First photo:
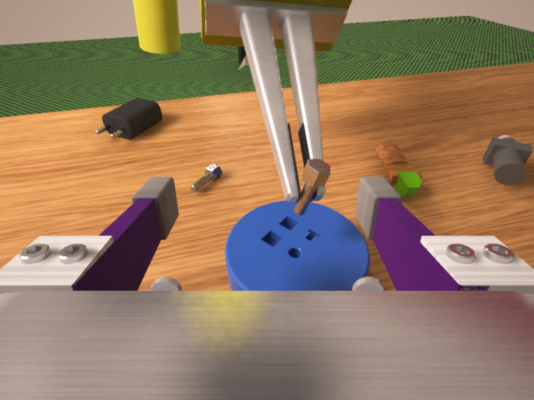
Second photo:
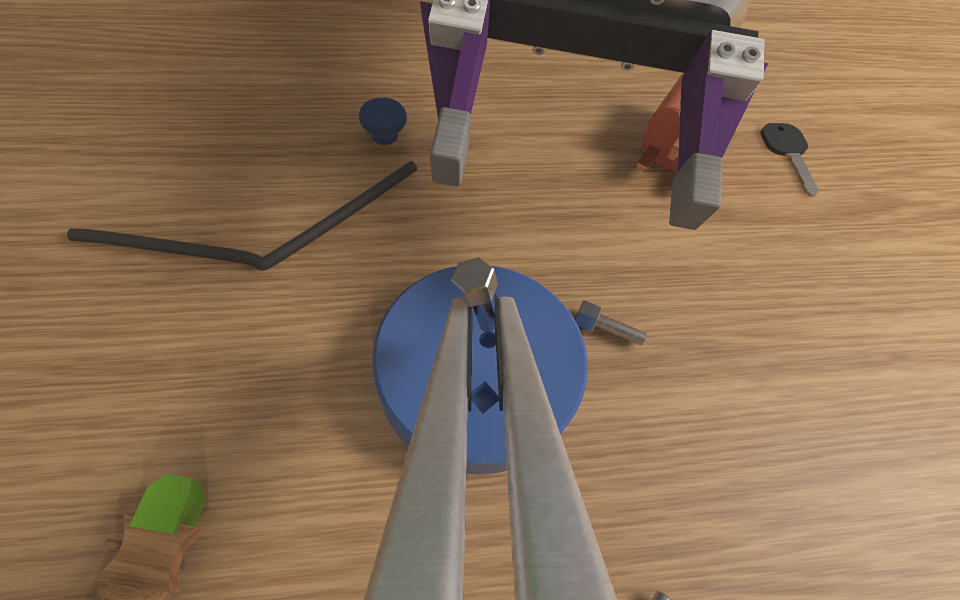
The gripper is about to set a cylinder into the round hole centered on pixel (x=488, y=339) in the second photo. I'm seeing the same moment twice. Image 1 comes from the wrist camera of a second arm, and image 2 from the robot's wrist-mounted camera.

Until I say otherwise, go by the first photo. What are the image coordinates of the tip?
(299, 211)
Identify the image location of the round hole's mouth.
(294, 252)
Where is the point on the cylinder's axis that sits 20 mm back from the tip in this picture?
(311, 182)
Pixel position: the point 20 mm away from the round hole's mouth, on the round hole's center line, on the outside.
(297, 227)
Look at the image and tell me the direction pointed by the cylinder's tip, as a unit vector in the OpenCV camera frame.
[-0.25, 0.74, 0.62]
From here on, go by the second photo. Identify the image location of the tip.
(488, 324)
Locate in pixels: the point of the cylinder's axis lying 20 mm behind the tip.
(478, 293)
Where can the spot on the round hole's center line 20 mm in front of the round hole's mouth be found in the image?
(493, 314)
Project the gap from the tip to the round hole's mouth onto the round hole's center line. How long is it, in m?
0.0250 m
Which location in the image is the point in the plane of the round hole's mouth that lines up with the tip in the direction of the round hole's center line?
(482, 354)
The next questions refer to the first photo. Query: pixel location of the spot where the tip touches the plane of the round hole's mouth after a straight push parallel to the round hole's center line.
(296, 243)
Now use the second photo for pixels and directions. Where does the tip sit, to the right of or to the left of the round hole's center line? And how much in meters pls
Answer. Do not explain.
0.0010 m left
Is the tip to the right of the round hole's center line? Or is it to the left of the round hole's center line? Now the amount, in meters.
0.0010 m left
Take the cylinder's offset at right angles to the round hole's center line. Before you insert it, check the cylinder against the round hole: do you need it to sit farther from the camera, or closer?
Farther
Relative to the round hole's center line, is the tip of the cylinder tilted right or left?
Right
